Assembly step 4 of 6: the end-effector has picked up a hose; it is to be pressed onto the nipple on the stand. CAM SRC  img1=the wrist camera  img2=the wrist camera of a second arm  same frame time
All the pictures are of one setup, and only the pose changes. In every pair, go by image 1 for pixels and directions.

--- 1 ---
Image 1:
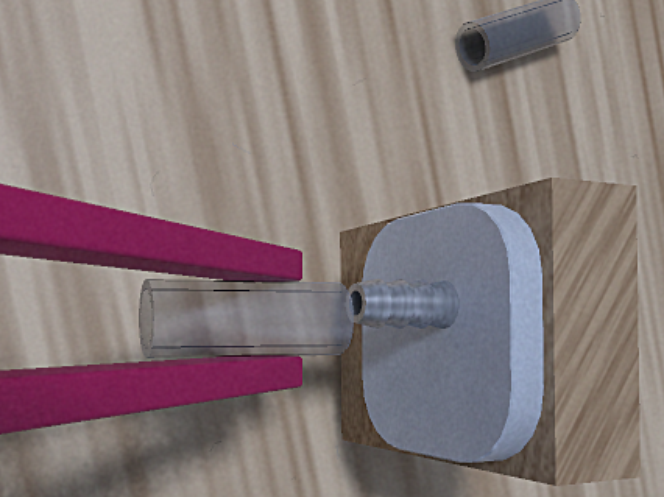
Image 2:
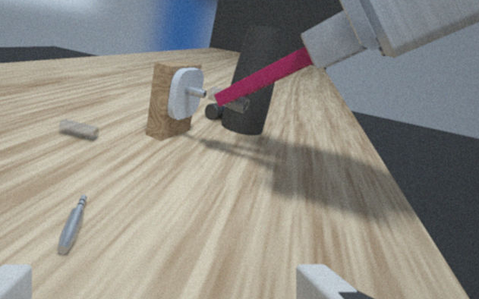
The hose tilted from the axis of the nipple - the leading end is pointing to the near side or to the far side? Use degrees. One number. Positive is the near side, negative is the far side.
5

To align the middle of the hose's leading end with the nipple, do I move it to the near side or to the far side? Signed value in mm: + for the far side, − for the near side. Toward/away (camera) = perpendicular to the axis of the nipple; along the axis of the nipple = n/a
2.2
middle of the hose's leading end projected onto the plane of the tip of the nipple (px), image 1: (362, 318)

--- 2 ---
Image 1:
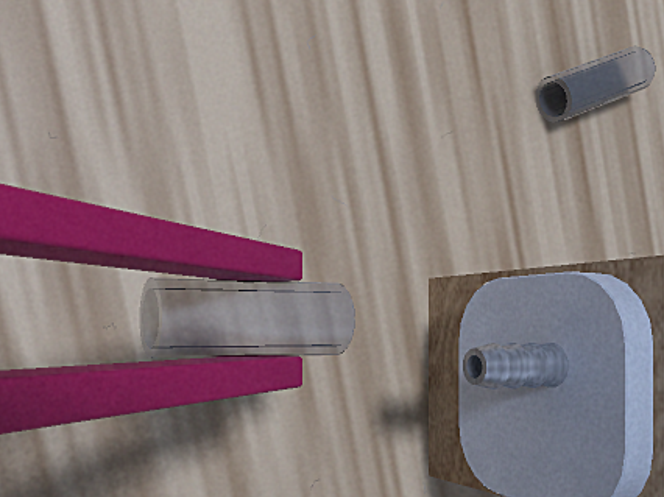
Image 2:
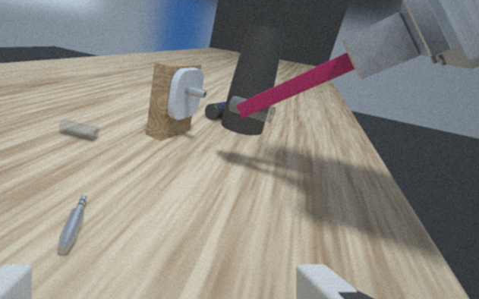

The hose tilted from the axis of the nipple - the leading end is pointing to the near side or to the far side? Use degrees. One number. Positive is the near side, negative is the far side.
0

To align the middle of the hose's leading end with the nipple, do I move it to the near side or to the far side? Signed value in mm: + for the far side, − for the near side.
1.6
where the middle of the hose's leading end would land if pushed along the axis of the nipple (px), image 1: (479, 320)
